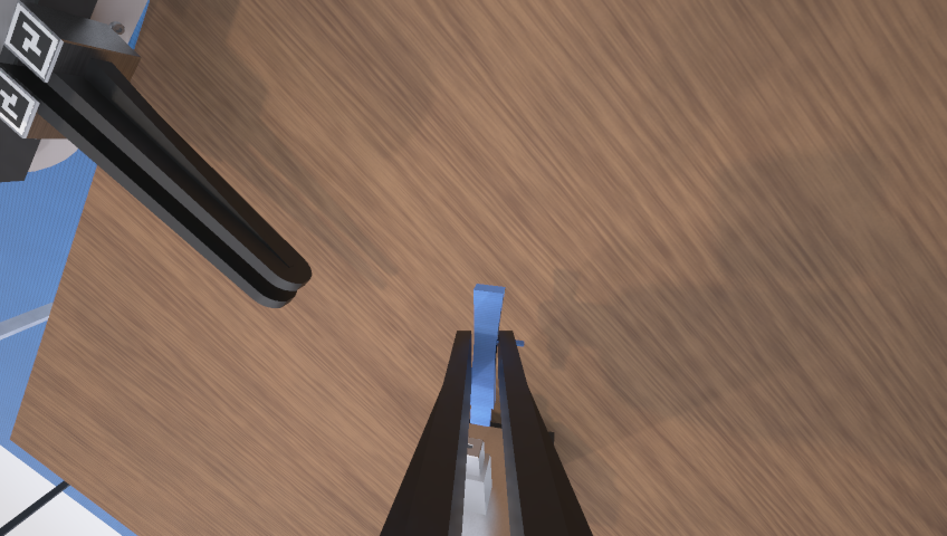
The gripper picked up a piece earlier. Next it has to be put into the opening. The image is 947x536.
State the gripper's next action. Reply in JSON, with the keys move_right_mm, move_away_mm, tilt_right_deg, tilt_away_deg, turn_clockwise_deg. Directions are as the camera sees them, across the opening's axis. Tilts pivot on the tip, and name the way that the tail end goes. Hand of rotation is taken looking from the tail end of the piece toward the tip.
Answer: {"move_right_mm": -6.8, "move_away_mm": 9.9, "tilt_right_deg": -6, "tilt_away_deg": -4, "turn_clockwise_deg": 3}

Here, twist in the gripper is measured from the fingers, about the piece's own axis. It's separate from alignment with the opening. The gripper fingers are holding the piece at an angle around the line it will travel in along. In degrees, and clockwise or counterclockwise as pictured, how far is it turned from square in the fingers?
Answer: 10 degrees, clockwise

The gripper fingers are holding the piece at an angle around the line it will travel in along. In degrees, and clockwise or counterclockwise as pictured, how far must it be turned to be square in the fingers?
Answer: 10 degrees, counterclockwise

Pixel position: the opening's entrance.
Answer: (463, 445)

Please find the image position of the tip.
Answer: (480, 423)

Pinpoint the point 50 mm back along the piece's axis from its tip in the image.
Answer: (489, 294)

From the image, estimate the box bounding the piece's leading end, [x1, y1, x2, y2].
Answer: [470, 420, 490, 427]

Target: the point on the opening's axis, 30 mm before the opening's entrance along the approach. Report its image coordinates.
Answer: (458, 387)

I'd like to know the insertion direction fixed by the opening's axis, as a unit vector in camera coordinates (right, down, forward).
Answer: [0.05, 0.91, 0.41]

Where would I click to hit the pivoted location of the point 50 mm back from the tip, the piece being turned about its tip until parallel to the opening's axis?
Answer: (472, 300)
